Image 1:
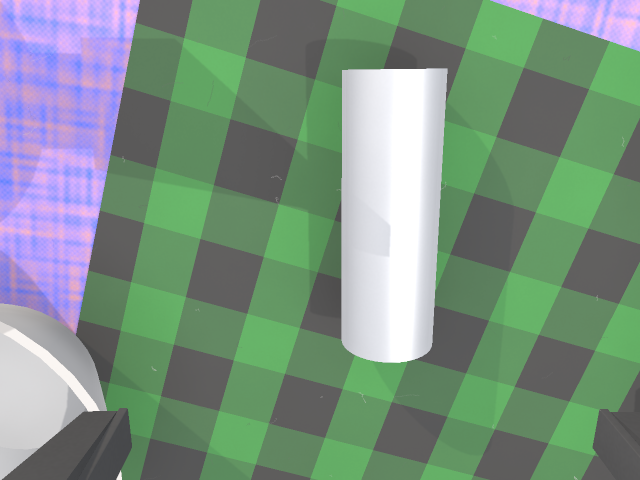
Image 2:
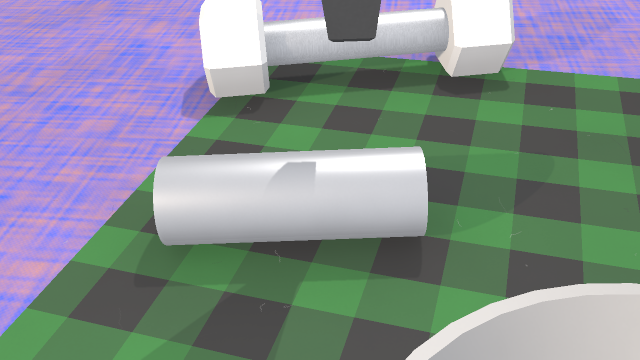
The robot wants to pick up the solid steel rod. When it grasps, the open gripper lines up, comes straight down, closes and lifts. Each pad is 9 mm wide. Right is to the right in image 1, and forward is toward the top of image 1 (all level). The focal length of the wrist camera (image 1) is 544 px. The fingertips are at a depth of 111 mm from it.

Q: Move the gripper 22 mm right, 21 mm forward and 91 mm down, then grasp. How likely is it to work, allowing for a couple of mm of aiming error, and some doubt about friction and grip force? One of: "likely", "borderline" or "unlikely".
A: likely
